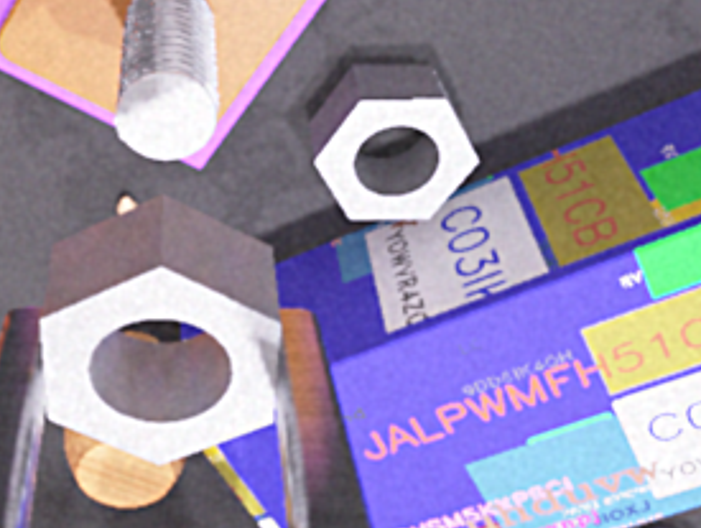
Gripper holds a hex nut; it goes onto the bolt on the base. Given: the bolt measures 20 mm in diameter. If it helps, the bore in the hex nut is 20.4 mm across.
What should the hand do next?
It's lined up and straight, so slide it straight on.
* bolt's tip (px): [166, 118]
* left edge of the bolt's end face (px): [118, 117]
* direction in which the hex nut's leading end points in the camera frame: [0.02, -0.56, 0.83]
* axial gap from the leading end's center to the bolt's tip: 50.9 mm
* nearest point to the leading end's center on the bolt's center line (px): [162, 292]
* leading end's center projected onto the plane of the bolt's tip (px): [166, 118]
